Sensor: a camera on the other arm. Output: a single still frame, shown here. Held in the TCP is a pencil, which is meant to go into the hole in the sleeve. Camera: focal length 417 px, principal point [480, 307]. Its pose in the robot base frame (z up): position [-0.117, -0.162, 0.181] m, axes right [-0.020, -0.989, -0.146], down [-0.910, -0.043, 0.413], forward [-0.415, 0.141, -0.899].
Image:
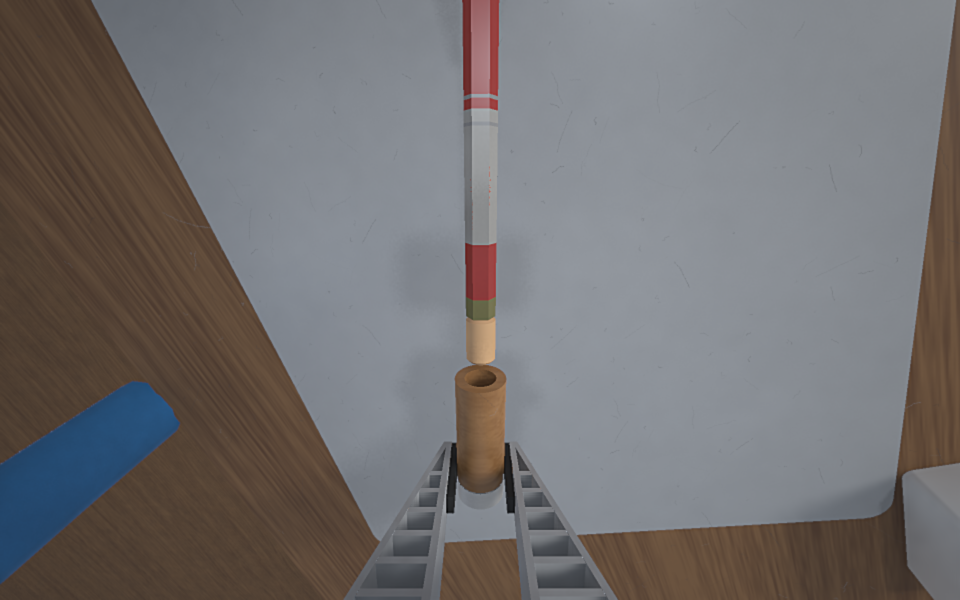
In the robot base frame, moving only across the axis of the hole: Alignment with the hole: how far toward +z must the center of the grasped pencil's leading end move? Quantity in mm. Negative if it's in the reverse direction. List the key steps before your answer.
Move to the right ≈ -0.1 mm, along [-0.02, -0.99, -0.15]
Move away from the viewer ≈ -6.9 mm, along [-0.02, 0.15, -0.99]
z: -0.1 × -0.15 + -6.9 × -0.99 = 6.8 mm
Answer: 6.8
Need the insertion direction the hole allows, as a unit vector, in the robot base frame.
[-1.00, 0.02, 0.02]
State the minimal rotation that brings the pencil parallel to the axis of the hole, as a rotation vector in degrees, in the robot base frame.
[0, -6, -1]
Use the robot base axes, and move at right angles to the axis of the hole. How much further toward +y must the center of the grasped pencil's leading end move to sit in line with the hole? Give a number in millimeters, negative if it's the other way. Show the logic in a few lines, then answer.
Move to the right ≈ -0.1 mm, along [-0.02, -0.99, -0.15]
Move away from the viewer ≈ -6.9 mm, along [-0.02, 0.15, -0.99]
y: -0.1 × -0.99 + -6.9 × 0.15 = -0.9 mm
Answer: -0.9
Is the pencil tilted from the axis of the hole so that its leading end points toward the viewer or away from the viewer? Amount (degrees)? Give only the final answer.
6 deg toward
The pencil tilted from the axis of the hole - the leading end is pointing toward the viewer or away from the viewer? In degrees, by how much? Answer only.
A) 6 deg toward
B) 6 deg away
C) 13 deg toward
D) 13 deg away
A
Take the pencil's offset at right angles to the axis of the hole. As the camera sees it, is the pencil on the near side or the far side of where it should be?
the far side
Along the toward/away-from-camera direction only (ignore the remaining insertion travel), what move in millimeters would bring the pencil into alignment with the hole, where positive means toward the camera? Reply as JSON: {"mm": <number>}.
{"mm": 6.9}
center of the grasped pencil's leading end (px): [480, 360]
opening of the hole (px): [480, 377]
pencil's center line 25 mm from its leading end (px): [480, 276]
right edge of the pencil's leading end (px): [491, 360]
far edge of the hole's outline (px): [480, 369]
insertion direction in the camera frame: [0.00, 0.92, 0.40]
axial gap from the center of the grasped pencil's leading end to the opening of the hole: 1.5 mm
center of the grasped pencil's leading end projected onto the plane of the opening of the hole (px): [480, 364]
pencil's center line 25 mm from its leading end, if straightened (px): [480, 278]
